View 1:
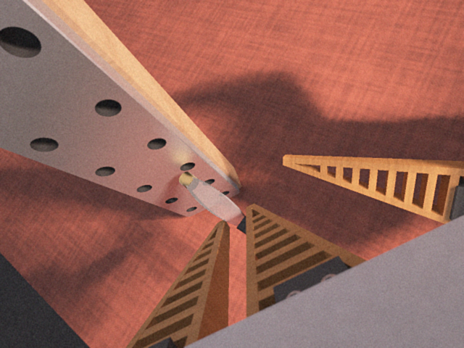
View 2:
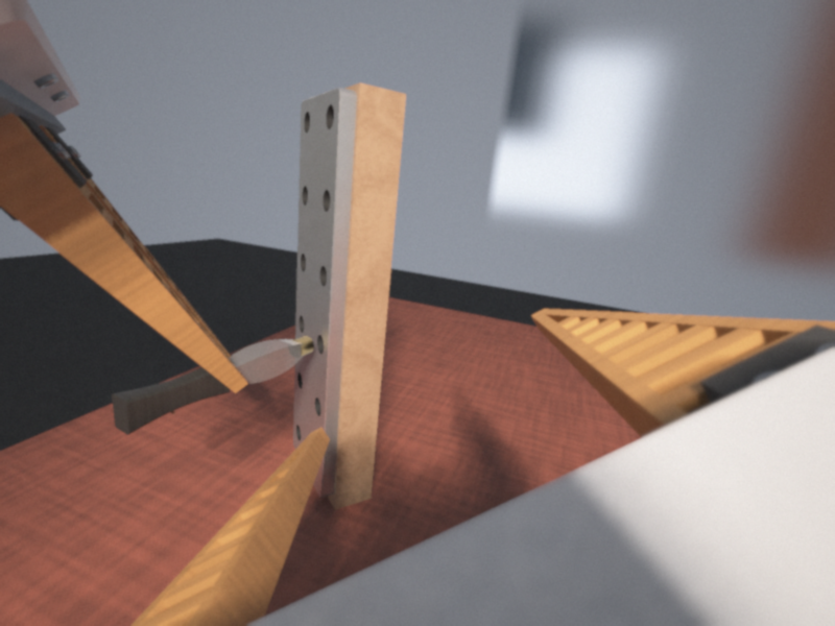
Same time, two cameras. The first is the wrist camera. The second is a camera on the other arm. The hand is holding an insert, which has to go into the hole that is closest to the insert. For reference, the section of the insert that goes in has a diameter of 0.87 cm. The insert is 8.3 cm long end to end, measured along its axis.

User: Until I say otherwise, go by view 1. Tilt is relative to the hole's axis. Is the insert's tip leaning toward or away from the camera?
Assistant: It's leaning away from the camera.
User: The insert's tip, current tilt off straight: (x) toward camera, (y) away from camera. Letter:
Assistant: y
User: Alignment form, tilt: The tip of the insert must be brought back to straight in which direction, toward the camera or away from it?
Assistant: The tip must be brought back 11° toward the camera.
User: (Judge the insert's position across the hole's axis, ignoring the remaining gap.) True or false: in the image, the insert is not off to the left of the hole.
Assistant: False
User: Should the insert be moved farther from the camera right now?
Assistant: No
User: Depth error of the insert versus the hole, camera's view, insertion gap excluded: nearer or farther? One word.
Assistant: farther
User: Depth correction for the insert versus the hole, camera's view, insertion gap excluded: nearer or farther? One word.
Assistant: nearer
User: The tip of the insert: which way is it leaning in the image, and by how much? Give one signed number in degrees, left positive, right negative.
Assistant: 28°
